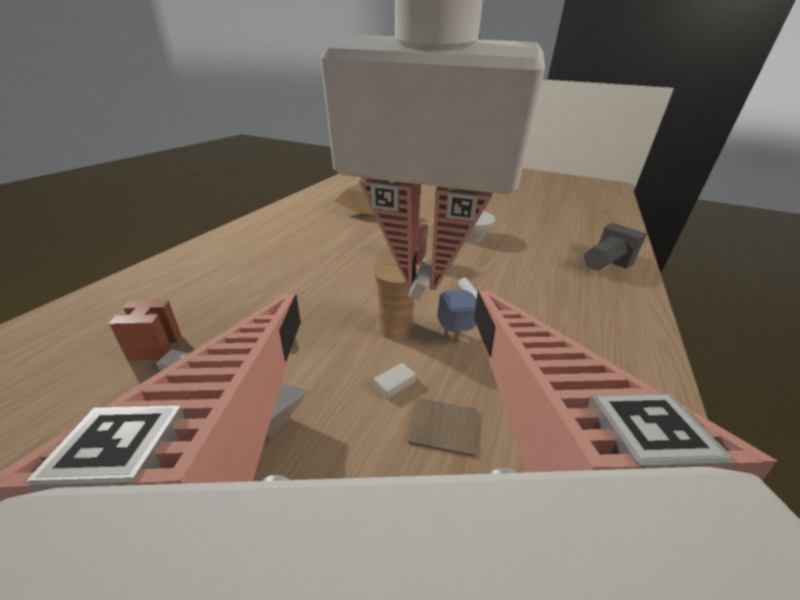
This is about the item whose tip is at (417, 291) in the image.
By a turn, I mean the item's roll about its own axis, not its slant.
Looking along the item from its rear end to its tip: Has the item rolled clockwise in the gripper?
No
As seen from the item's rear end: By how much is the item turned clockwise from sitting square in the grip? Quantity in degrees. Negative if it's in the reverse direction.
-19
